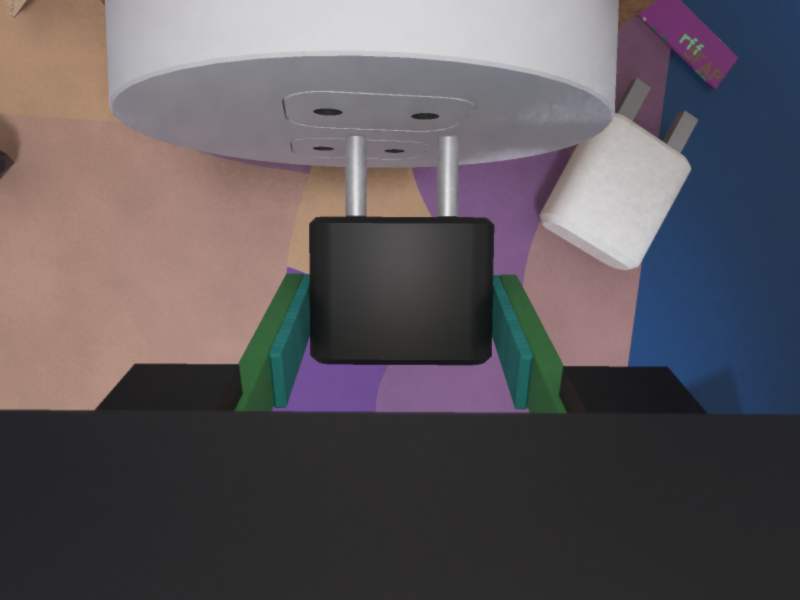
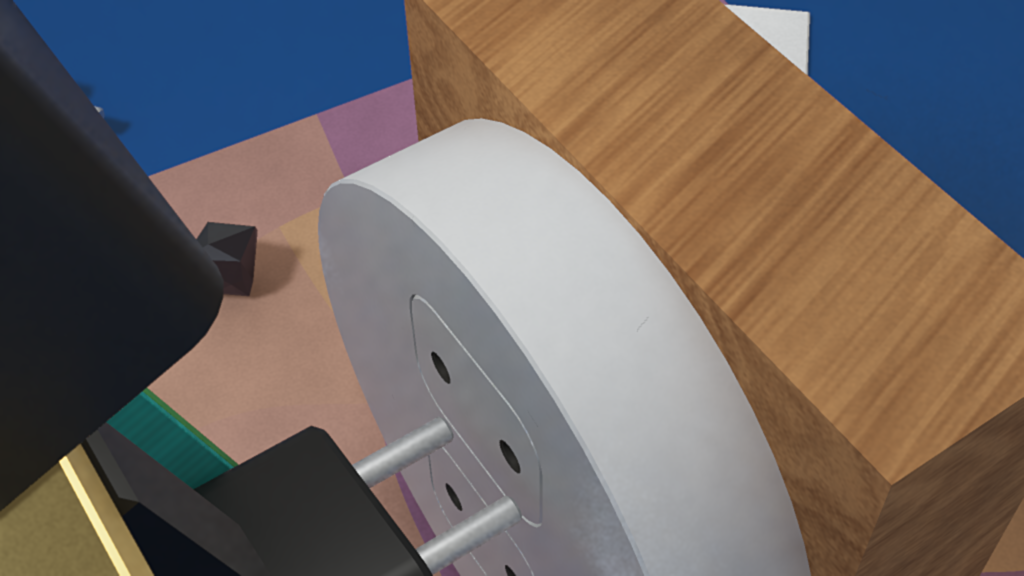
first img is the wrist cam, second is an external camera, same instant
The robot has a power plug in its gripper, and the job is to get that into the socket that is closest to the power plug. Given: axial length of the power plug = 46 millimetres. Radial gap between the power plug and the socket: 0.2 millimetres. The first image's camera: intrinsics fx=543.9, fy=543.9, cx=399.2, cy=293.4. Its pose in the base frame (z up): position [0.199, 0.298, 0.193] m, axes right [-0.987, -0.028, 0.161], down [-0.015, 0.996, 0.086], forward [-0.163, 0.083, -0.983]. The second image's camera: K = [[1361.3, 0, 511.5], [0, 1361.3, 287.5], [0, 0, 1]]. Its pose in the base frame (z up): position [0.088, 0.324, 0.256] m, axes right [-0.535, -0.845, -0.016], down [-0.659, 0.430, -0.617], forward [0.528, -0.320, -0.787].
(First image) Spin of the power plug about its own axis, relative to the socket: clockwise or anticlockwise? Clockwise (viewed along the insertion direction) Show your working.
Across its leading end, its midline runs from (345, 135) to (458, 136)
Matched to the socket, that would run from (345, 133) to (456, 137)
So it's rolled about 9° anticlockwise
Answer: Anticlockwise
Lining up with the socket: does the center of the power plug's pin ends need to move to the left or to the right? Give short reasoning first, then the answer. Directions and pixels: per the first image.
Leading end at (402, 135), socket at (377, 114)
Gap along the axis ≈ 2.9 mm
Pushed straight in, it lands at (402, 121)
Its miss has a component of 24.9 px to the right
Scale that way ≈ 5.0 px/mm
Offset = 24.9 / 5.0 = 5.0 mm
Answer: Left
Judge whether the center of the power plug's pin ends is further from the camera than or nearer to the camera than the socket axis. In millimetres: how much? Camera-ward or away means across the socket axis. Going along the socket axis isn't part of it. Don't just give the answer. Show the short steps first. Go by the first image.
The first image: leading end at (402, 135), socket at (377, 114)
The second image: leading end at (480, 466), socket at (474, 411)
Let g be the gap along the axis, d the offset away from the first image's camera, and s the offset to the right in the first image
s ≈ 5.0 mm
In the first image it looks 4.1 mm out along the axis: 0.97 g + 0.23 d - 0.01 s = 4.1
In the second image it looks 7.6 mm across the axis (down is positive): 0.61 d + 0.79 s = 7.6
Solving: g = 2.9 mm, d = 6.0 mm
Answer: 6.0 mm further
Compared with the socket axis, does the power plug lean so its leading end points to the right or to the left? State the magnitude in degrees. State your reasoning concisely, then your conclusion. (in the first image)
Leading end at (402, 135)
30 mm back along its center line: (401, 281)
If it were straight, that would be at (401, 281)
The difference has a component of 0.0 px to the left
At about 4.75 px/mm, that's 0.0 / 4.75 = 0.0 mm
Its rear end leans asin(0.0 / 30) = 0° that way
Answer: 0°
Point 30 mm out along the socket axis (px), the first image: (377, 268)
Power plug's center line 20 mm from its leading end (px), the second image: (363, 534)
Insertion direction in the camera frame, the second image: [0.83, -0.44, 0.33]
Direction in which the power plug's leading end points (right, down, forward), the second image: [0.83, -0.44, 0.33]
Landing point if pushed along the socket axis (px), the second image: (496, 456)
